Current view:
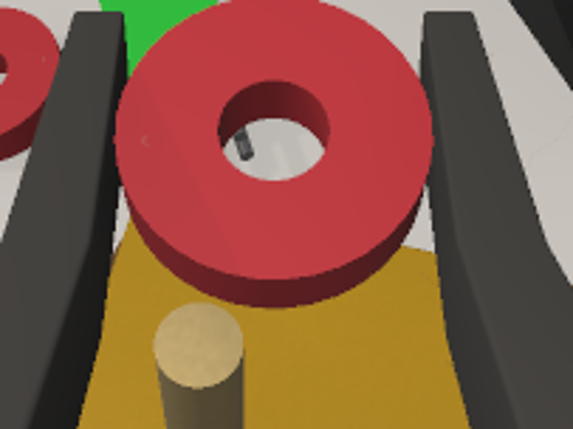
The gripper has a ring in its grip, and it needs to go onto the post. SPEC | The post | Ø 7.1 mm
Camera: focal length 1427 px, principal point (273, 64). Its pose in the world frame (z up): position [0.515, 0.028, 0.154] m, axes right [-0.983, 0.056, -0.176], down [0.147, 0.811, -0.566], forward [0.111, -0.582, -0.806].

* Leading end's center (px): (273, 165)
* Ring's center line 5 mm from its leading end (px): (273, 137)
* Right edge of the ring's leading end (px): (424, 161)
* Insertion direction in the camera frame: [-0.01, 0.53, 0.85]
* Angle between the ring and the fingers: 67°
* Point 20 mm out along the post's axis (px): (189, 234)
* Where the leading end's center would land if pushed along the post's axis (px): (272, 205)
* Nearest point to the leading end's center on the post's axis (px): (195, 310)

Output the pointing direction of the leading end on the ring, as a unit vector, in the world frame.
[0.17, -0.11, -0.98]

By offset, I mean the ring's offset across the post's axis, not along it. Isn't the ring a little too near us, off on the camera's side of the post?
No

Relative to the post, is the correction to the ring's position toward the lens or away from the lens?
Toward the lens

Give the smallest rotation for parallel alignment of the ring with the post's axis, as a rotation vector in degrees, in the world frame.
[3, -1, 1]

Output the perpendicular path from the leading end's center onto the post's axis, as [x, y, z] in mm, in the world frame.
[6.5, 11.9, 0.5]

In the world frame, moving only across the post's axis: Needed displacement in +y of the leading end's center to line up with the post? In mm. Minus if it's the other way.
11.9

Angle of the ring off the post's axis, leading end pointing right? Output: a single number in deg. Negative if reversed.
1
